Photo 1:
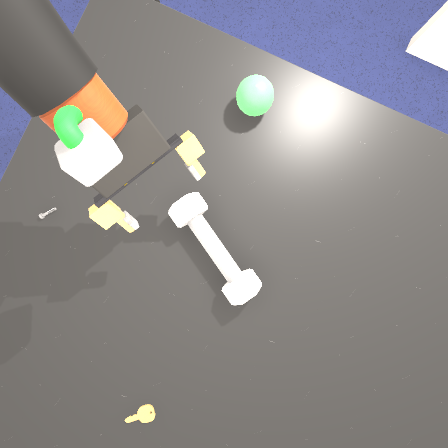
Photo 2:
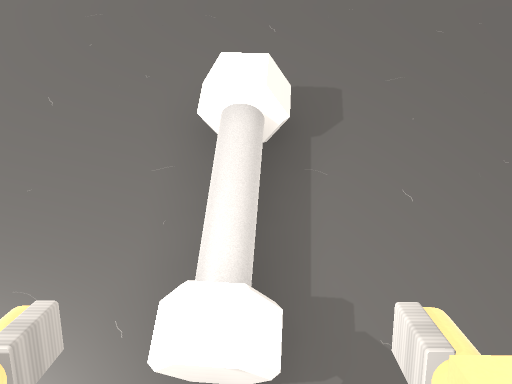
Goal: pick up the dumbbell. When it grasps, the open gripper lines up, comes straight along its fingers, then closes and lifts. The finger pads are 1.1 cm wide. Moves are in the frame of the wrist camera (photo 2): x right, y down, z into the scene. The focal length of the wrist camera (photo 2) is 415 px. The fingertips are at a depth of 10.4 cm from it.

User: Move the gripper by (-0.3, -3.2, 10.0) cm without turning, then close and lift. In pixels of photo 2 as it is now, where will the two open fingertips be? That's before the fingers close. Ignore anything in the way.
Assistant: (150, 194) and (319, 194)

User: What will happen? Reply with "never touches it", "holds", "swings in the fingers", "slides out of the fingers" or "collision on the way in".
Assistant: holds

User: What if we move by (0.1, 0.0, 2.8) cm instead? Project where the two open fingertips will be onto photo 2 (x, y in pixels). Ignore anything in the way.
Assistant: (106, 297) and (366, 298)

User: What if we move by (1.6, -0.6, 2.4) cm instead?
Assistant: (149, 279) and (419, 280)

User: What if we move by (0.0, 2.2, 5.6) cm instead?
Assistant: (129, 335) and (344, 336)

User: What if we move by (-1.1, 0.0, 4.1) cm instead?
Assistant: (85, 287) and (321, 288)
